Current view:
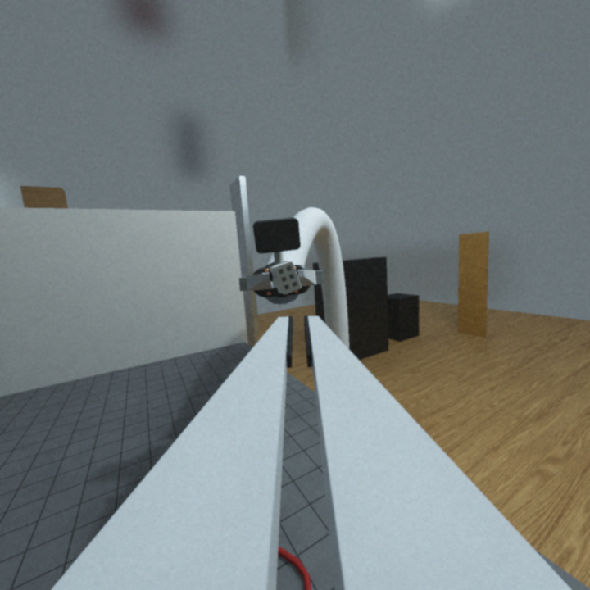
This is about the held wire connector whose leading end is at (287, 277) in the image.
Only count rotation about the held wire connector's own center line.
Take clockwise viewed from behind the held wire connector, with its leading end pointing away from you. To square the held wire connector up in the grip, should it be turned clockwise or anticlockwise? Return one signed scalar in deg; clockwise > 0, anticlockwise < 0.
-15

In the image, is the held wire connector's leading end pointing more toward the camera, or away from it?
Toward

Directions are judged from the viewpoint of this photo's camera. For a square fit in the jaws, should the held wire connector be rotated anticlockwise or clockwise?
Clockwise
